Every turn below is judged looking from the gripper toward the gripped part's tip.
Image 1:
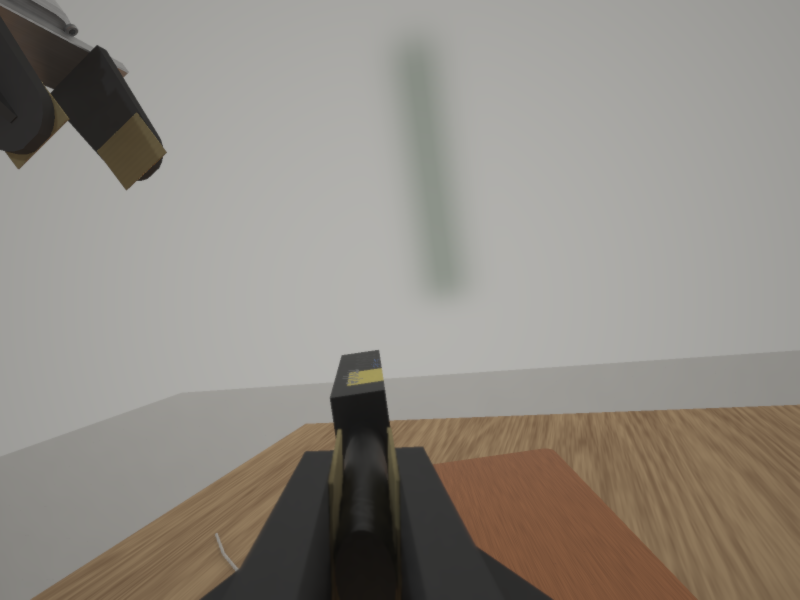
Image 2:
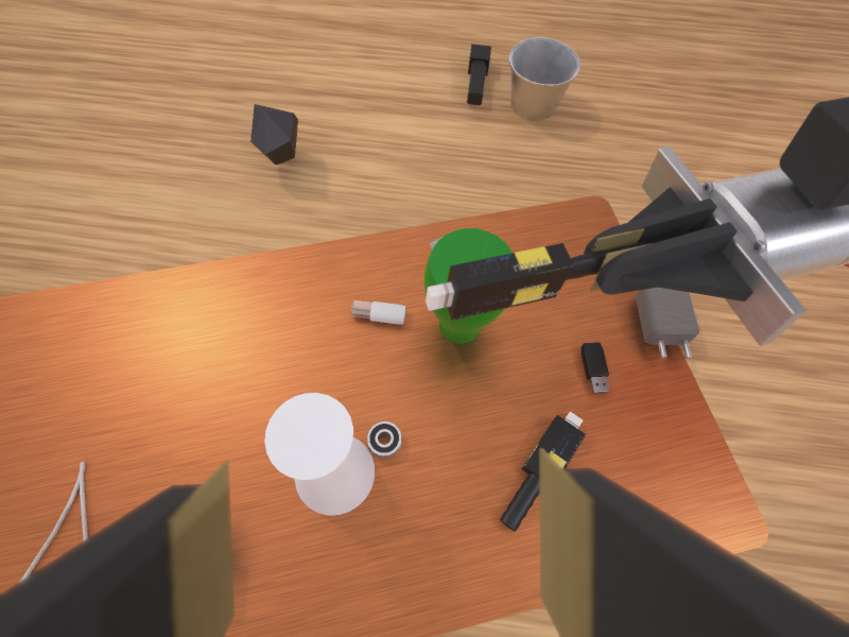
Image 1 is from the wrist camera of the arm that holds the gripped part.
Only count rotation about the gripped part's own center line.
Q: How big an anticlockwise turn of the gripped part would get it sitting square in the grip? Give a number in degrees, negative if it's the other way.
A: -7
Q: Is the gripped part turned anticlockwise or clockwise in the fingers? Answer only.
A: Anticlockwise
